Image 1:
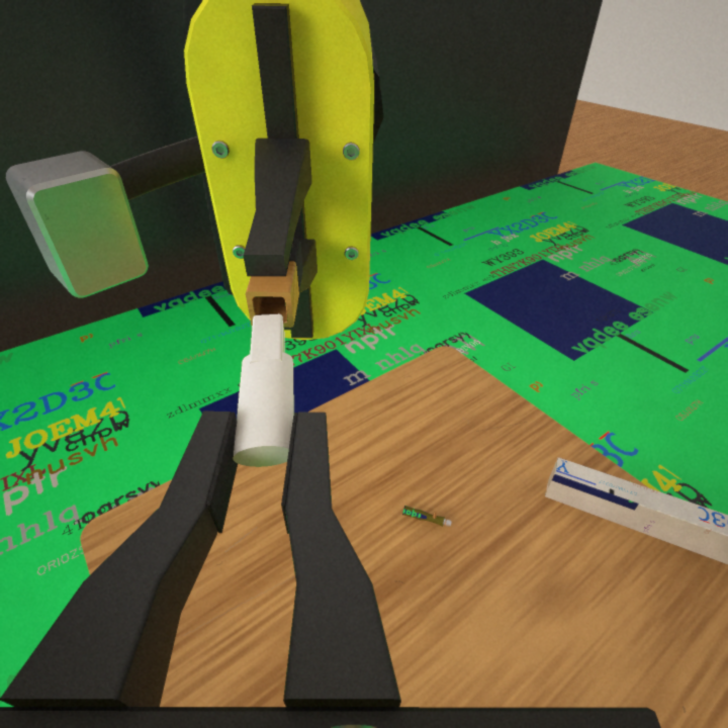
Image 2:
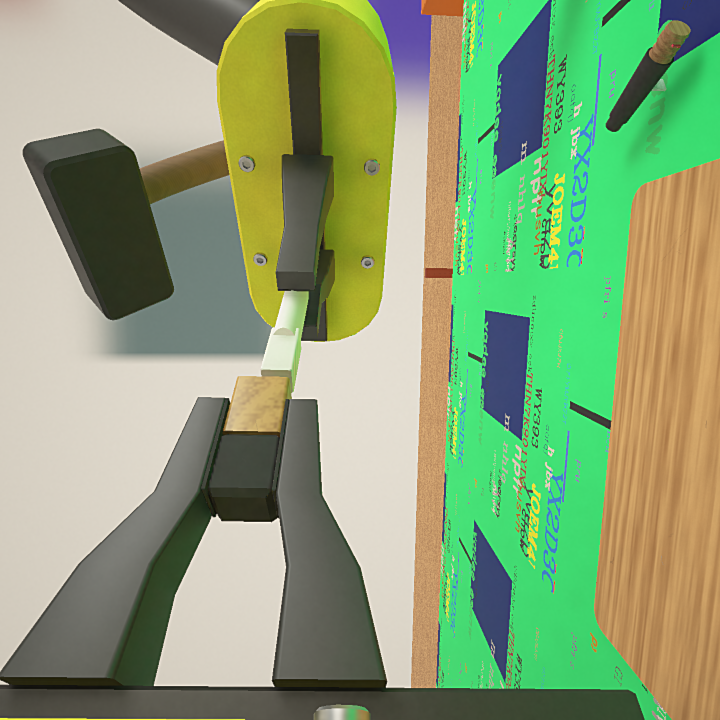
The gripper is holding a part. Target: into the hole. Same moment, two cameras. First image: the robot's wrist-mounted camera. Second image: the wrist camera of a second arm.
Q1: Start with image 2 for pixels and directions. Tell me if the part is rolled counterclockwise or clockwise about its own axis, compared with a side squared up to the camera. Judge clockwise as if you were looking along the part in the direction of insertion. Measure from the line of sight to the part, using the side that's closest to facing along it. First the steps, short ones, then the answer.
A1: Across its leading end, its midline runs from x=261, y=381 to x=292, y=381
Square to the camera, that would run from x=261, y=378 to x=292, y=384
So it's rolled about 14° clockwise
Answer: Clockwise

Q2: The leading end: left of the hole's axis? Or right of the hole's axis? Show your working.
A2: Leading end at x=277, y=381, hole at x=265, y=393
Gap along the axis ≈ 3.5 mm
Pushed straight in, it lands at x=274, y=394
Its miss has a component of 8.8 px right
Scale that way ≈ 5.01 px/mm
Offset = 8.8 / 5.01 = 1.8 mm
Answer: Right

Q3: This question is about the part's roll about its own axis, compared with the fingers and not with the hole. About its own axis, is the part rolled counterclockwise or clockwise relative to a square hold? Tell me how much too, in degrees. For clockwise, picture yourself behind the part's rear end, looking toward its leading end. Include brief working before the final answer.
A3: Across its leading end, its midline runs from x=261, y=381 to x=292, y=381
Square in the fingers, that would run from x=261, y=381 to x=292, y=381
So it's rolled about 0°
Answer: 0 degrees

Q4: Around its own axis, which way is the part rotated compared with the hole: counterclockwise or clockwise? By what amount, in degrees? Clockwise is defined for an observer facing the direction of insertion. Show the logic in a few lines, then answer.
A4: Across its leading end, its midline runs from x=261, y=381 to x=292, y=381
Matched to the hole, that would run from x=261, y=381 to x=292, y=381
So it's rolled about 0°
Answer: 0 degrees

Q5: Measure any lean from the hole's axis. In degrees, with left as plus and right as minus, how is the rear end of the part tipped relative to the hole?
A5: -2°

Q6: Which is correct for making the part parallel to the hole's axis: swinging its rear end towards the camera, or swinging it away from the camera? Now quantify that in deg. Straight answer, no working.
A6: 6 degrees towards

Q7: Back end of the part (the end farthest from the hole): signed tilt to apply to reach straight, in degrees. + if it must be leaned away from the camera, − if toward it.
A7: -6°
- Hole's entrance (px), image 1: x=270, y=310
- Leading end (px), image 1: x=269, y=325
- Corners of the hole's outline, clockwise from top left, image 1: x=251, y=296, x=284, y=297, x=287, y=322, x=256, y=322
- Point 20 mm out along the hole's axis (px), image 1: x=256, y=369
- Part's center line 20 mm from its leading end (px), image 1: x=266, y=388
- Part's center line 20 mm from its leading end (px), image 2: x=289, y=327
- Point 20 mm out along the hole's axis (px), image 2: x=278, y=329
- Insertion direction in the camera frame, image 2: [0.00, 0.70, -0.71]
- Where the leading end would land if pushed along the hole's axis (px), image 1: x=271, y=316
